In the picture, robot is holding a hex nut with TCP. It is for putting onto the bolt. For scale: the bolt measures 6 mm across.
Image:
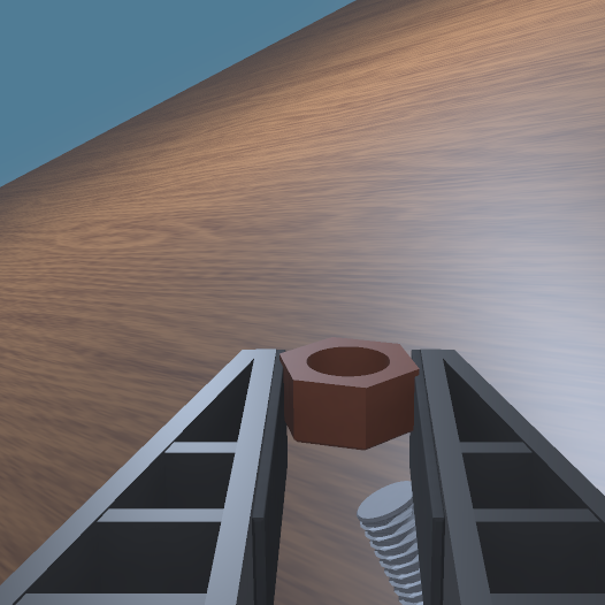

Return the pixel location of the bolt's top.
(387, 499)

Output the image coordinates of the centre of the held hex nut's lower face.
(348, 422)

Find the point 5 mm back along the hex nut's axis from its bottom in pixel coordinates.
(348, 362)

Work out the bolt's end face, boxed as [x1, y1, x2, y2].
[355, 479, 418, 519]

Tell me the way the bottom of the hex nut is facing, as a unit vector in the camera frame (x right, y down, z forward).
[0.00, 0.95, 0.33]

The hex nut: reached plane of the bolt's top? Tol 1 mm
No

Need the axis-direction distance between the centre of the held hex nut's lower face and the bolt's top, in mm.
9.4 mm

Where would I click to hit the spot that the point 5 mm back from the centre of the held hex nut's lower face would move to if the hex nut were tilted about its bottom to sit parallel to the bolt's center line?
(320, 367)

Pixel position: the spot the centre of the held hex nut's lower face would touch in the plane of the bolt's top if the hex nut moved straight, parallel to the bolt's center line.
(399, 523)

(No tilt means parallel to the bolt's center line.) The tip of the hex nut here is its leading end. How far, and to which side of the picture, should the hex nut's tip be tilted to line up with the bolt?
24° to the right

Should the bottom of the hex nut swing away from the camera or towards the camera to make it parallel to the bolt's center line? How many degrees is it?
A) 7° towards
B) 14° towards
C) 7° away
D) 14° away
A

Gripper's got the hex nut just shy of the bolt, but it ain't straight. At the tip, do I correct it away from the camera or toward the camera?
Toward

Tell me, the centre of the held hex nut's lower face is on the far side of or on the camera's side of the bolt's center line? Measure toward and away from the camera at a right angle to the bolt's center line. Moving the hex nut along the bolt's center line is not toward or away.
Camera's side

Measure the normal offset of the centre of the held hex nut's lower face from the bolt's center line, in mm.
5.5 mm
